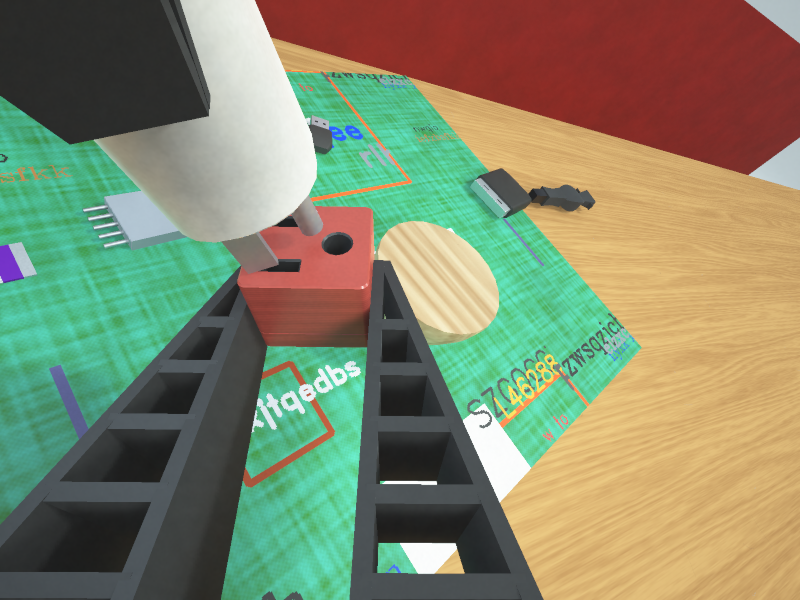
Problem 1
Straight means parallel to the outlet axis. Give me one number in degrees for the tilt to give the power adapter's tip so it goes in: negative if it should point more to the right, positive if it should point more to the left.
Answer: +13°
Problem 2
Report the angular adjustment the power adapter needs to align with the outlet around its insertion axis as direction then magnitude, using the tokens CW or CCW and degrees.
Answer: CW 13
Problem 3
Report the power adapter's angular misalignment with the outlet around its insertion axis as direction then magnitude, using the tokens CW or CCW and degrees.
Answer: CCW 13
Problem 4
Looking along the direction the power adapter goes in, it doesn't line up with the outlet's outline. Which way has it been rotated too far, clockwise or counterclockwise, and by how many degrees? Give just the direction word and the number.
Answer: counterclockwise 13
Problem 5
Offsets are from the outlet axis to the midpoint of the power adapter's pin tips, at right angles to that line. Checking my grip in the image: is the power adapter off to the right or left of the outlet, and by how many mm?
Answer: Left, 4 mm
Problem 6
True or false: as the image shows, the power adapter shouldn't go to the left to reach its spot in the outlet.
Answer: True
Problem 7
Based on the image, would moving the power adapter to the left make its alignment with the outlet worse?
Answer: Yes
